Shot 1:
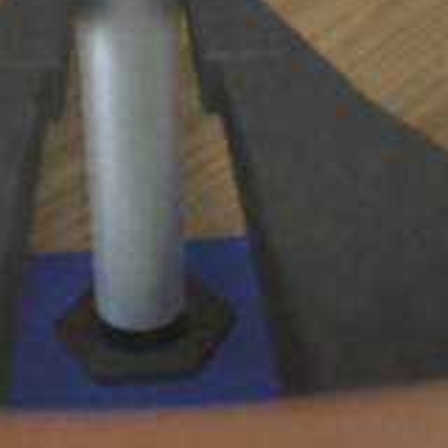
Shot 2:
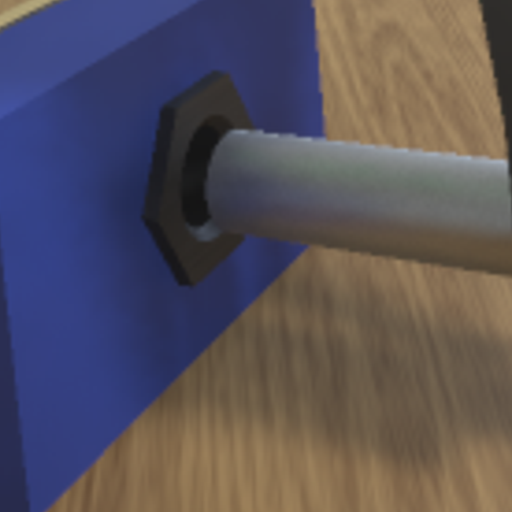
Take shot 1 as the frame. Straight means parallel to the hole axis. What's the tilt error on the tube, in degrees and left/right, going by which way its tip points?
3.4° left

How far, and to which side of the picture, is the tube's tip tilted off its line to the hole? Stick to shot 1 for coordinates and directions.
3.4° to the left

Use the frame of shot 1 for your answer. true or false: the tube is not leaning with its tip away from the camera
false

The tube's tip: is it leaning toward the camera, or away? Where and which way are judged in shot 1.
away

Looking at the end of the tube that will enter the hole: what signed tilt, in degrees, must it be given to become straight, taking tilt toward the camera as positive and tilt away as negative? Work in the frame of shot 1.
1.7°
